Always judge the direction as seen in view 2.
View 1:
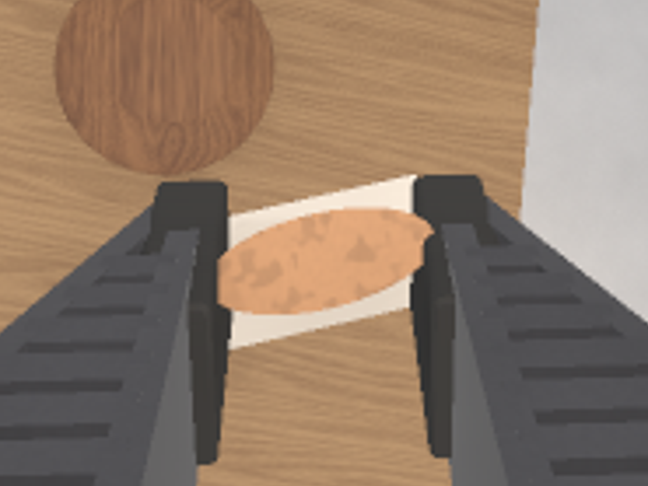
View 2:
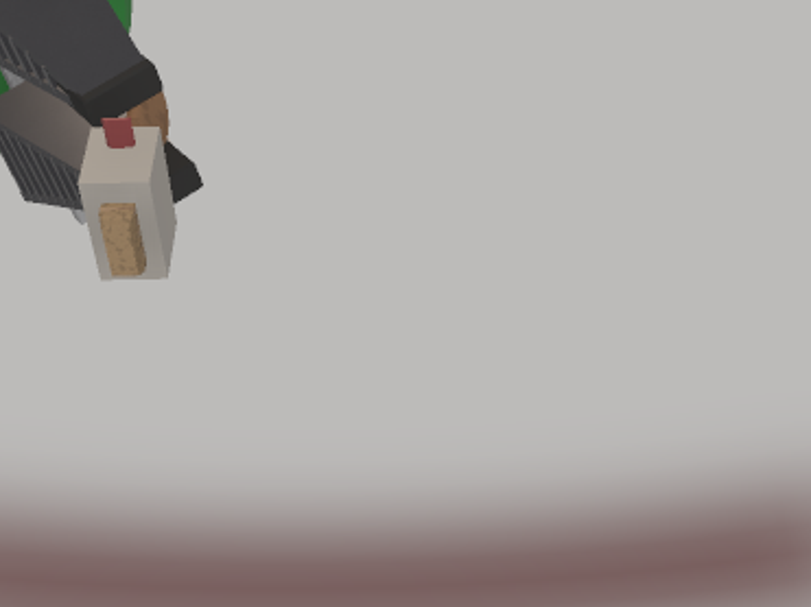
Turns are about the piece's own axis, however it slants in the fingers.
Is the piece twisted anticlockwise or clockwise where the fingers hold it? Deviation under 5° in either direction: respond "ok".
clockwise
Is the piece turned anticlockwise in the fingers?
no
